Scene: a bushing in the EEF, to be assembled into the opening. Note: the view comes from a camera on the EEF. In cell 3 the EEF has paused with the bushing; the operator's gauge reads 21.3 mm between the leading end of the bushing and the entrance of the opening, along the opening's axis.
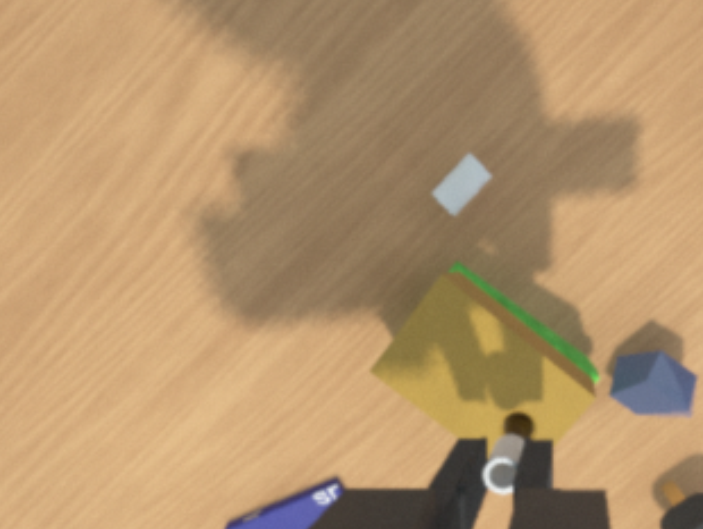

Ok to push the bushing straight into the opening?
Yes. It's lined up and straight, so guide it straight in.
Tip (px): x=510, y=451
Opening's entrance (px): x=518, y=427
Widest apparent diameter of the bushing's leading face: 35 px
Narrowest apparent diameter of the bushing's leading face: 33 px
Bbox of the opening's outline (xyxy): [502, 412, 533, 442]
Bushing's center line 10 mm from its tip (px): x=506, y=465
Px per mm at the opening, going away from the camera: 3.1
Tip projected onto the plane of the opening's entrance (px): x=518, y=427
